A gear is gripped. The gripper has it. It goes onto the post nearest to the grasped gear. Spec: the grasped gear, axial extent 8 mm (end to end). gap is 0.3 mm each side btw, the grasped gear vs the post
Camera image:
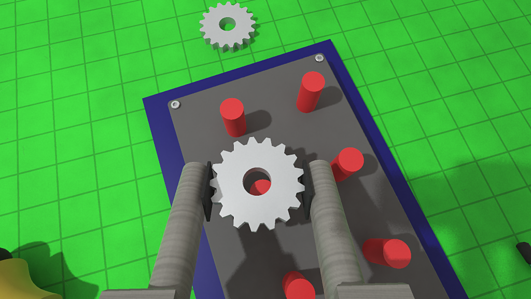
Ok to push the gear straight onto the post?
No. Tilt the gear's upper end 2.2° down in the image, pivoting on its leading end. Move the gear 2.9 mm right and 3.7 mm down in the image. Then slide it straight on.

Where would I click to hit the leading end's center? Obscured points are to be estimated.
(257, 184)

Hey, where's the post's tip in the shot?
(262, 192)

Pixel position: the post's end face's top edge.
(262, 179)

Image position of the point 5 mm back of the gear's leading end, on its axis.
(257, 182)

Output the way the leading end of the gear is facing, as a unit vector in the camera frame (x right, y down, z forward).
[-0.01, 0.33, 0.94]

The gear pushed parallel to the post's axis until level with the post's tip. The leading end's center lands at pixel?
(257, 185)

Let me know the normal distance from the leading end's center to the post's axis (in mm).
4.7 mm
